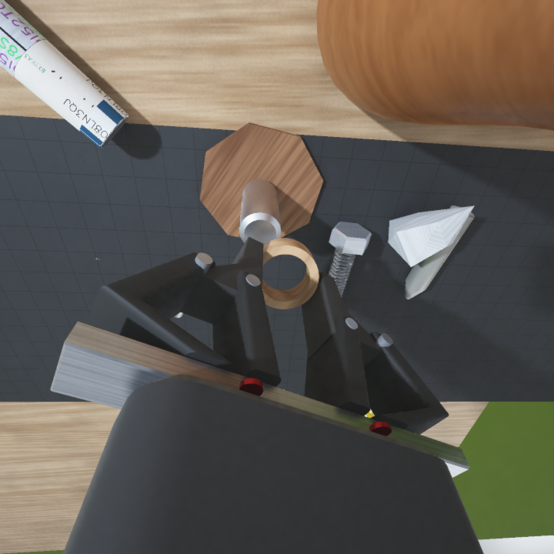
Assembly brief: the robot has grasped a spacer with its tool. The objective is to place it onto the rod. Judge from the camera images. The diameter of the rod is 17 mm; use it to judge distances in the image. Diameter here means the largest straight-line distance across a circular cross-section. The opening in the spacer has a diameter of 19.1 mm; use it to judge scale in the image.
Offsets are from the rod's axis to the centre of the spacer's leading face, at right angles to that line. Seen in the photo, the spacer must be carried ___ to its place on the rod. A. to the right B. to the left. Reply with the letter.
B
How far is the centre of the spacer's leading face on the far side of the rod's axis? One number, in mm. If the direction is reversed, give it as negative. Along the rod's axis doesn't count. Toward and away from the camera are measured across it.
+11.7
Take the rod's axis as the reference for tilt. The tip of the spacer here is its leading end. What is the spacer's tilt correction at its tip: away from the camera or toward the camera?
The tip needs 16° toward the camera.
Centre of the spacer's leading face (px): [283, 268]
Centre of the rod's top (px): [260, 234]
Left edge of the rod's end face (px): [244, 235]
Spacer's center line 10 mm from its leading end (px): [284, 277]
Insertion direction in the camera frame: [-0.05, -0.60, 0.80]
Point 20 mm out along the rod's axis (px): [260, 262]
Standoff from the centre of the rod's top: 8.4 mm
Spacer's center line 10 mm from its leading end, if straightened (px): [284, 283]
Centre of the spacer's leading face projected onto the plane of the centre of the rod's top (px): [281, 257]
